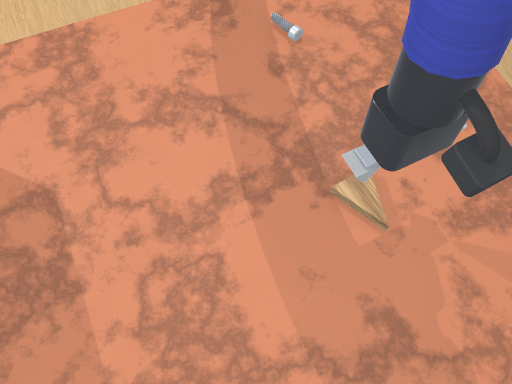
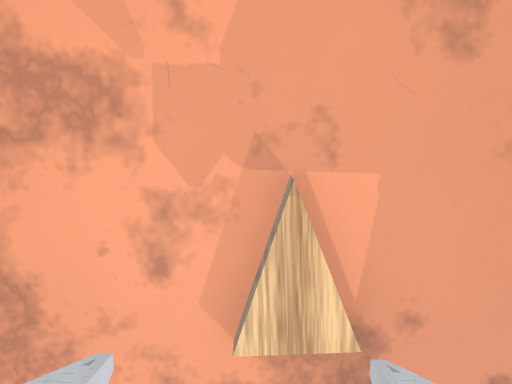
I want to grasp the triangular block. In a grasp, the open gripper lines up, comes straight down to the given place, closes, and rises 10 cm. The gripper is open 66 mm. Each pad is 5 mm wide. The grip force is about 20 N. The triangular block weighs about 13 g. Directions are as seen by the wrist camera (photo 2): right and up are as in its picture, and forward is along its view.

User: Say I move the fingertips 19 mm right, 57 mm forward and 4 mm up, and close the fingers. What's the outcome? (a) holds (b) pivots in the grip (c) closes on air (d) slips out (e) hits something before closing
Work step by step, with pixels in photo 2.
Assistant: Open fingertips: (212, 292) and (379, 296)
Their height above the table: 7 mm
Way in: clear.
The fingers overlap it by 5 mm from their tips.
Width at the pads: 36 mm
Once gripped, the pads press on it about 20° from head-on.
Weight: about 13 g
Center of mass: (294, 292), 1 mm horizontally from the middle of where it's gripped
The pads can hold that.
Answer: a

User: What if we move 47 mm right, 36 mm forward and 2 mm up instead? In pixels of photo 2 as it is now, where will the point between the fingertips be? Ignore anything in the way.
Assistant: (382, 314)

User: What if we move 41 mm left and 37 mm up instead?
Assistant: (84, 219)

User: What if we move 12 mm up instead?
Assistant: (242, 319)

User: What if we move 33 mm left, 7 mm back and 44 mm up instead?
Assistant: (103, 192)
